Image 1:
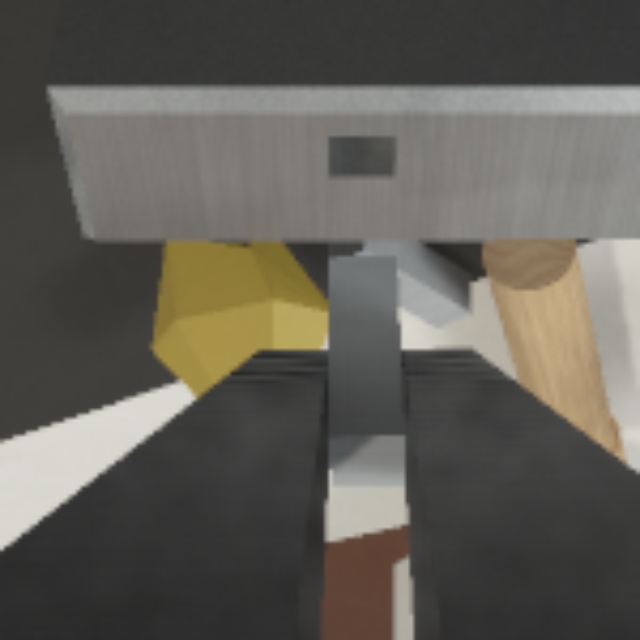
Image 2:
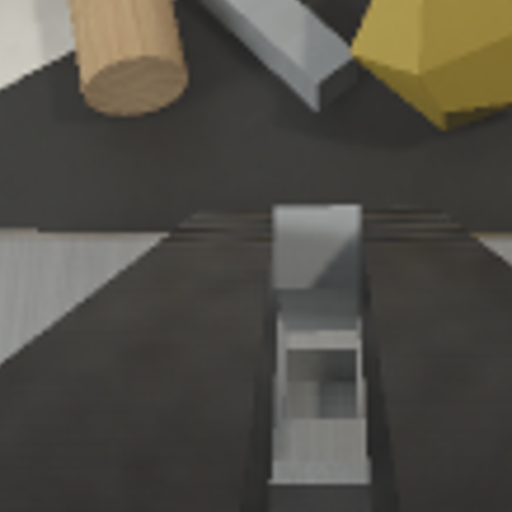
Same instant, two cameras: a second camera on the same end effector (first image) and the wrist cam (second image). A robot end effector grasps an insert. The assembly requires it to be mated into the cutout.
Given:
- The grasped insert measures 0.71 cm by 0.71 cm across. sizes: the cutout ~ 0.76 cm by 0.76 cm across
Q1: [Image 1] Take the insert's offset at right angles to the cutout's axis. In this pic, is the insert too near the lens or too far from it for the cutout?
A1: Too far

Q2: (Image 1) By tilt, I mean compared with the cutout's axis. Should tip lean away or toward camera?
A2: toward

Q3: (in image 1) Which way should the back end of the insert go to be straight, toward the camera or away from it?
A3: Away from the camera, by 16°.
